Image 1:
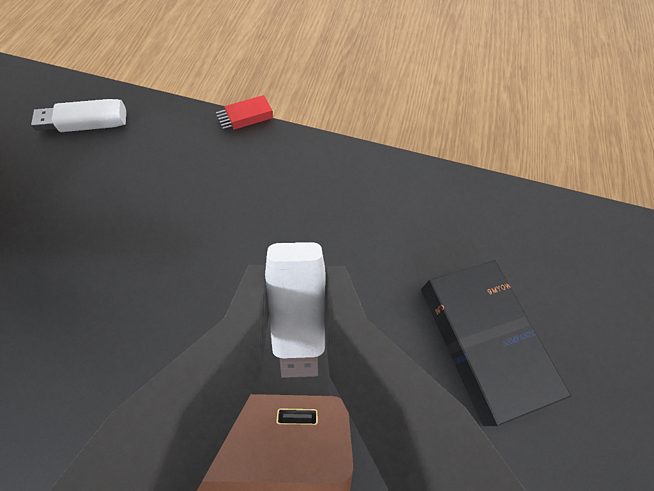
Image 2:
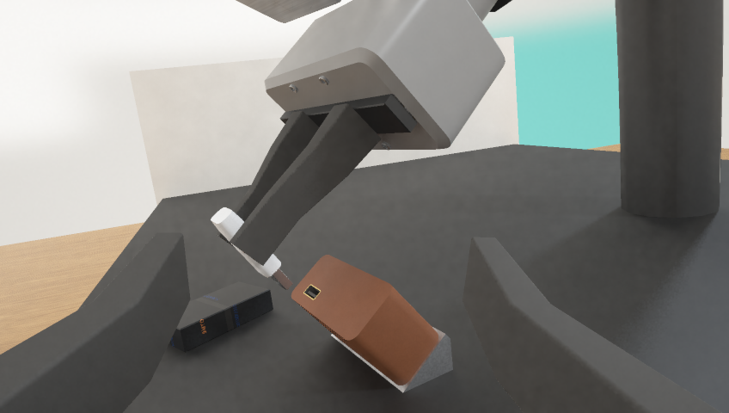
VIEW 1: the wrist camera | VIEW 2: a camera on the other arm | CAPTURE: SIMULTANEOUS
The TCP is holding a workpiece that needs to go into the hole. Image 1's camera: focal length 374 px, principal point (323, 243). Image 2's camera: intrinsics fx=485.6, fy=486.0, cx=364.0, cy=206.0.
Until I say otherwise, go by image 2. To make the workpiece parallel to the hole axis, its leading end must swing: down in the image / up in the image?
up

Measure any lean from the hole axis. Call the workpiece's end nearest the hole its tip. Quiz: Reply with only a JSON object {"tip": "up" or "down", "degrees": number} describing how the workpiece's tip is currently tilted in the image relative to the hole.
{"tip": "down", "degrees": 5}

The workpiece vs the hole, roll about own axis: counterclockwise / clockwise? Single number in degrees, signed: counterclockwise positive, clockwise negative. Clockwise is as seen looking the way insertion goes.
+2

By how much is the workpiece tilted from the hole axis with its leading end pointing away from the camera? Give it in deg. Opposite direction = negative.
+3

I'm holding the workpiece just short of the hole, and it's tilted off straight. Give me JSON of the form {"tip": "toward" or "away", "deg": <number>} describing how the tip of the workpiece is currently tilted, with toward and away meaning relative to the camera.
{"tip": "away", "deg": 3}

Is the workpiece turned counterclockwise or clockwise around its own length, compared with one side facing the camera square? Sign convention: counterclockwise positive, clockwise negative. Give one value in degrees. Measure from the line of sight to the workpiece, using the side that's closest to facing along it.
+7

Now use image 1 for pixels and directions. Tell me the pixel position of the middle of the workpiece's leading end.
(299, 371)

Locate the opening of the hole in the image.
(297, 416)

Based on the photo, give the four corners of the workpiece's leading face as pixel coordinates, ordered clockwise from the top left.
(281, 366), (317, 365), (318, 376), (281, 378)

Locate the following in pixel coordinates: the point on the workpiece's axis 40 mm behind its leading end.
(295, 274)

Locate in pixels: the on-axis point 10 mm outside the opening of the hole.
(298, 395)

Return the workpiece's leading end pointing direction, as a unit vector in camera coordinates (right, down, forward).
[-0.01, 0.85, 0.53]

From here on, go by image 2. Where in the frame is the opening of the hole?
(312, 291)

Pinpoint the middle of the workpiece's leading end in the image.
(285, 283)

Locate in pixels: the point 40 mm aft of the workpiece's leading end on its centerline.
(231, 226)

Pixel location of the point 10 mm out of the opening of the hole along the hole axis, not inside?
(299, 280)

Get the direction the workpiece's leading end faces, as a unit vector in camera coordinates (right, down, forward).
[0.52, 0.72, 0.46]

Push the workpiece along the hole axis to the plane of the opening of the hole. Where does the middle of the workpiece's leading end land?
(304, 300)

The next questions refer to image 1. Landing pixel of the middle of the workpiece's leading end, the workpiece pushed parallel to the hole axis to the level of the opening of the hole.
(298, 401)

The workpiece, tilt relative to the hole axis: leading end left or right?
right

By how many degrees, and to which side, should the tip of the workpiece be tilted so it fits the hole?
3° to the left
